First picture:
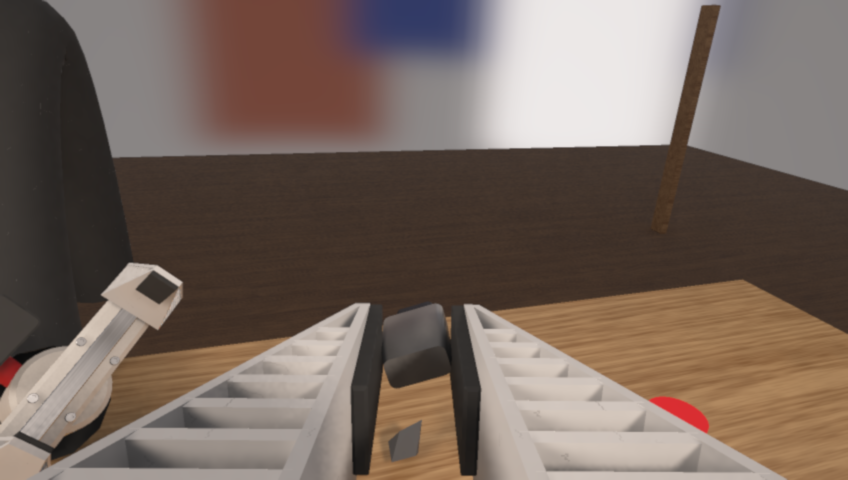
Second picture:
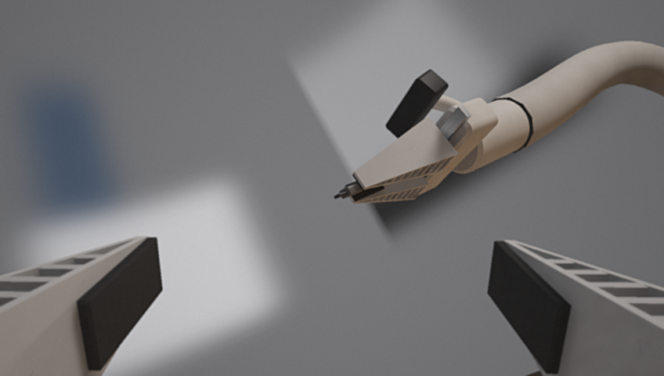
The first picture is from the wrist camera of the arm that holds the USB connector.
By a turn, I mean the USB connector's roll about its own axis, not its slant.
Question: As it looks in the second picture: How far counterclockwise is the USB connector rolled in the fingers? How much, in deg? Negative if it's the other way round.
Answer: -17.4

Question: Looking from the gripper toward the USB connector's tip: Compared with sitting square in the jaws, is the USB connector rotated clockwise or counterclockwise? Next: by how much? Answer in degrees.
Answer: Counterclockwise, 17.4°

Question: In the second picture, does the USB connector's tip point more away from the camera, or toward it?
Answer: Toward

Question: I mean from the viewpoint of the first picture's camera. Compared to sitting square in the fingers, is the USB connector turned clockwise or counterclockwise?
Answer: Counterclockwise
